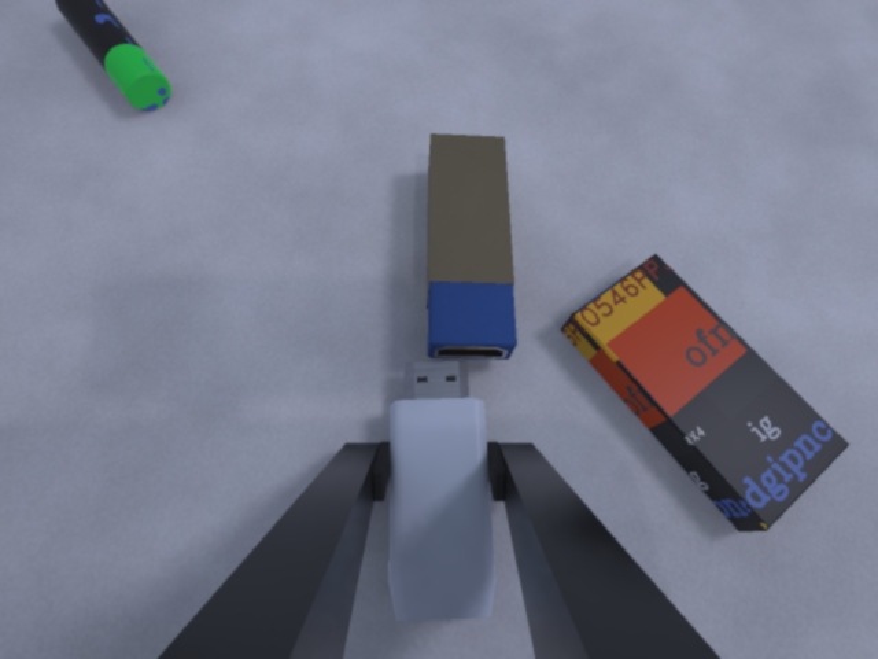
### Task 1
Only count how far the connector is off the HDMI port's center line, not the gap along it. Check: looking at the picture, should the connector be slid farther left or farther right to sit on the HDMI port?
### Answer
Farther right

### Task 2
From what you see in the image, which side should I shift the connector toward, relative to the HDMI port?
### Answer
The right

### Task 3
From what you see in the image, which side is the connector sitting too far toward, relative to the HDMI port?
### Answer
The left

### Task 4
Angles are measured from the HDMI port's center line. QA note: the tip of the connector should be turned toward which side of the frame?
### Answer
Right

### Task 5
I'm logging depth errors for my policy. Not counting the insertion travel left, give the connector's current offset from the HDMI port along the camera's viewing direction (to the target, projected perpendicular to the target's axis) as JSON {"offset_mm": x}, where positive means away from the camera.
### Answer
{"offset_mm": 1.9}

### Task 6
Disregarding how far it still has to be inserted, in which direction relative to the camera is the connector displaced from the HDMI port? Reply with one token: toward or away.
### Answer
away

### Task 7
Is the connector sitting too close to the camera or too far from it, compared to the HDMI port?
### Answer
Too far
